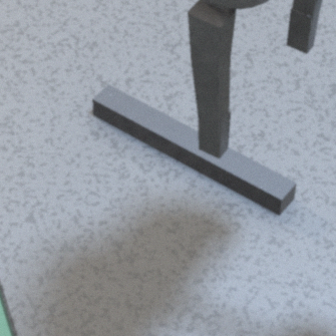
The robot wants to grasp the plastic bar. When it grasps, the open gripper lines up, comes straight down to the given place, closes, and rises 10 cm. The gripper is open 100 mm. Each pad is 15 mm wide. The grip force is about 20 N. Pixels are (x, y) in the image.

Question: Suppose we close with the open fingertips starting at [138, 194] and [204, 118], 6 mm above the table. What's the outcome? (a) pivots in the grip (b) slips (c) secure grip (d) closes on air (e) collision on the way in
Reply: c
